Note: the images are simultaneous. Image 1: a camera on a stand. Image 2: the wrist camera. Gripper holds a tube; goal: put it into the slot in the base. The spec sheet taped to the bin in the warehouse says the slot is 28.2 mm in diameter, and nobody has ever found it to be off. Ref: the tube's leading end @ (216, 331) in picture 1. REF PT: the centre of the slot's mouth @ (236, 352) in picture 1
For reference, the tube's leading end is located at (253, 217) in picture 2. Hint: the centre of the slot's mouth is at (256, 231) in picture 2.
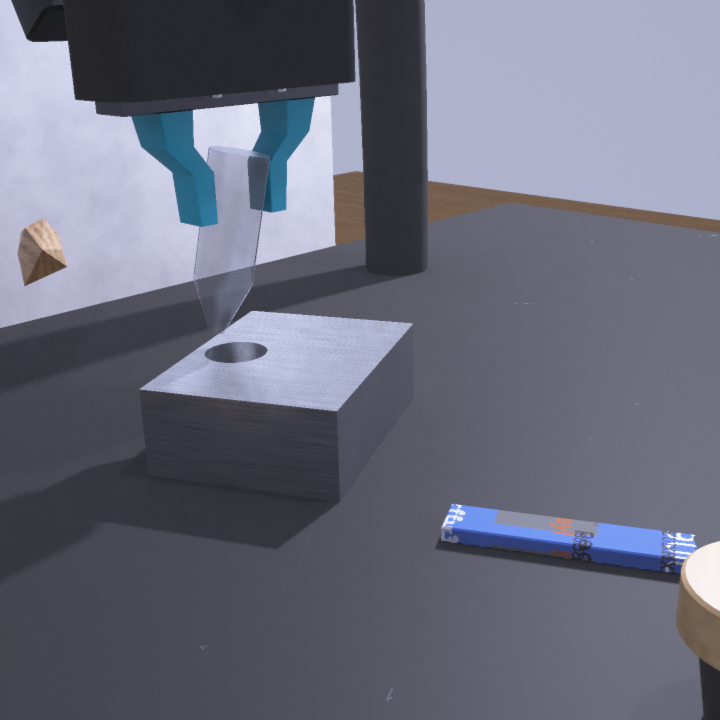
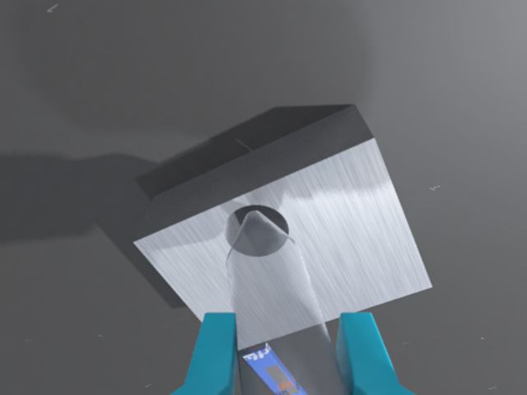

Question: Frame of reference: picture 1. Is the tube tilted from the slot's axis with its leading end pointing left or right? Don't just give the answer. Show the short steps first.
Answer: Leading end at (216, 331)
50 mm back along its center line: (230, 224)
If it were straight, that would be at (208, 223)
The difference has a component of 22.2 px right
At about 2.3 px/mm, that's 22.2 / 2.3 = 9.7 mm
Its rear end leans asin(9.7 / 50) = 11° that way, so its leading end points left
Answer: left
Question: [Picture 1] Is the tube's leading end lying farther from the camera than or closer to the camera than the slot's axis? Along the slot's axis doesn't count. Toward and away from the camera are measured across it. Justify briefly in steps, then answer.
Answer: Picture 1: leading end at (216, 331), slot at (236, 352)
Picture 2: leading end at (253, 217), slot at (256, 231)
Let g be the gap along the axis, d the offset away from picture 1's camera, and s the offset to the right in picture 1
s ≈ -8.1 mm
In picture 1 it looks 9.8 mm out along the axis: 0.94 g + 0.33 d = 9.8
In picture 2 it looks -5.9 mm out along the axis: 0.6 g - 0.66 d + 0.44 s = -5.9
Solving: g = 7.0 mm, d = 9.9 mm
Answer: farther
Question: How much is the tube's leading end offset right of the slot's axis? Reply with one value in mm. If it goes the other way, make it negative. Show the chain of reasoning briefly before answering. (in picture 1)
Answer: Leading end at (216, 331), slot at (236, 352)
Gap along the axis ≈ 7.0 mm
Pushed straight in, it lands at (217, 346)
Its miss has a component of 17.9 px left
Scale that way ≈ 2.22 px/mm
Offset = 17.9 / 2.22 = 8.1 mm
Answer: -8.1
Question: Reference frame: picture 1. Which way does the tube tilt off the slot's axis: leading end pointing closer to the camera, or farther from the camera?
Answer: closer
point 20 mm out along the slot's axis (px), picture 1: (233, 309)
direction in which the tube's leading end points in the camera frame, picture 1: [-0.16, 0.94, 0.29]
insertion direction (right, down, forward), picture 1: [0.02, 0.94, 0.34]
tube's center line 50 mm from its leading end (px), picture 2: (277, 322)
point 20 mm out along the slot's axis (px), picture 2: (255, 262)
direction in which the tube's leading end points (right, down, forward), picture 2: [-0.17, -0.59, 0.79]
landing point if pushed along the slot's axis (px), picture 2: (254, 207)
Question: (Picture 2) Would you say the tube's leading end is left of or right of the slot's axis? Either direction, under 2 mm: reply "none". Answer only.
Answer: none
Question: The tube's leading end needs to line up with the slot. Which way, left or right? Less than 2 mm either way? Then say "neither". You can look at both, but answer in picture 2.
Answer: neither
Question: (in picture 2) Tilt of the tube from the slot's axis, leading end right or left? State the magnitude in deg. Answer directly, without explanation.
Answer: left, 10 deg
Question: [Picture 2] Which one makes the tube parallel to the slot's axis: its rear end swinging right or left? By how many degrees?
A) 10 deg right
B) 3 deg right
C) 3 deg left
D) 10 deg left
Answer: D
